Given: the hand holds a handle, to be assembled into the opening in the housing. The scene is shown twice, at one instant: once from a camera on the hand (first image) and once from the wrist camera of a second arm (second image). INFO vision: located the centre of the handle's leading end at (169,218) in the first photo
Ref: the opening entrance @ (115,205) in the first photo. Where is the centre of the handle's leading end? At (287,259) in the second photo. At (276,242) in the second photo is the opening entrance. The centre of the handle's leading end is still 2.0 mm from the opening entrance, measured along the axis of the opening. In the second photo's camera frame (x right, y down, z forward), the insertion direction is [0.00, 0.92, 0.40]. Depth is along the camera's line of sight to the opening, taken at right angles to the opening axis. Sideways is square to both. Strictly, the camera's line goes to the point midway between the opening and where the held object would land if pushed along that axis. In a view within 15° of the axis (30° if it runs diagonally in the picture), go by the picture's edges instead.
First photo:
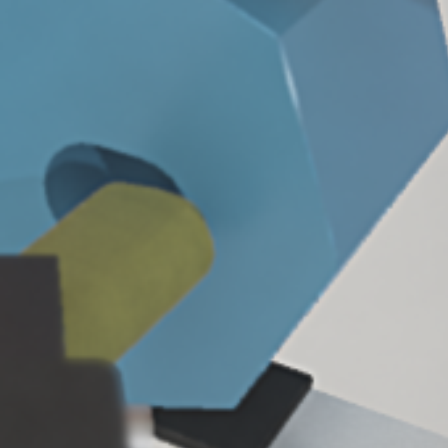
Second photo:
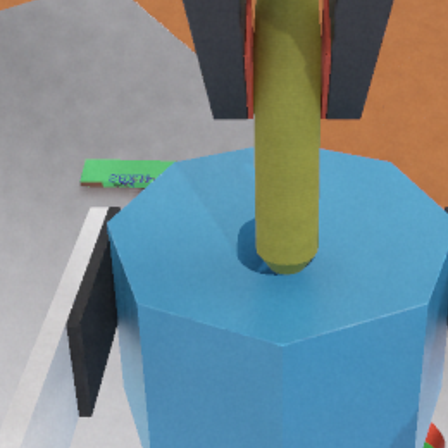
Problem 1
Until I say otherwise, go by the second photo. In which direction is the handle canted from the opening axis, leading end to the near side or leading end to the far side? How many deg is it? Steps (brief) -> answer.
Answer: If it were straight, the handle would be seen about 54° from end-on
It's seen about 57° from end-on
Its tail end leans 57 - 54 = 3° to the far side, so its leading end points to the near side
Answer: Near side, 3°

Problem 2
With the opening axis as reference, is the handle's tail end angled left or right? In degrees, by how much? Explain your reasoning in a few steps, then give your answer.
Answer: Leading end at (287,259)
30 mm back along its center line: (287,99)
If it were straight, that would be at (287,102)
The difference has a component of 0.4 px left
At about 6.25 px/mm, that's 0.4 / 6.25 = 0.1 mm
Its tail end leans asin(0.1 / 30) = 0° that way
Answer: 0°

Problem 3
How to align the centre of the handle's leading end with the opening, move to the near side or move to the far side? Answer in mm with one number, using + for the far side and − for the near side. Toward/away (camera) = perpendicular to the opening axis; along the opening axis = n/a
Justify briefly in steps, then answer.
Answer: The second photo: leading end at (287,259), opening at (276,242)
The first photo: leading end at (169,218), opening at (115,205)
Let g be the gap along the axis, d the offset away from the second photo's camera, and s the offset to the right in the second photo
s ≈ 2.0 mm
In the second photo it looks -2.8 mm out along the axis: 0.82 g + 0.57 d = -2.8
In the first photo it looks 5.0 mm across the axis (down is positive): -0.8 d - 0.6 s = 5.0
Solving: g = 2.0 mm, d = -7.8 mm
Answer: +7.8

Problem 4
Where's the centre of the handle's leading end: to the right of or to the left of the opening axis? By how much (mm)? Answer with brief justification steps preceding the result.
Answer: Leading end at (287,259), opening at (276,242)
Gap along the axis ≈ 2.0 mm
Pushed straight in, it lands at (287,268)
Its miss has a component of 10.9 px right
Scale that way ≈ 5.57 px/mm
Offset = 10.9 / 5.57 = 2.0 mm
Answer: Right, 2.0 mm
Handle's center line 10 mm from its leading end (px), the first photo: (121,259)
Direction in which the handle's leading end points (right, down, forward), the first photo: [0.58, -0.47, 0.67]
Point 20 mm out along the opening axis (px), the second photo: (275,146)
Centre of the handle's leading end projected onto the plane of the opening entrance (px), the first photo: (177,210)
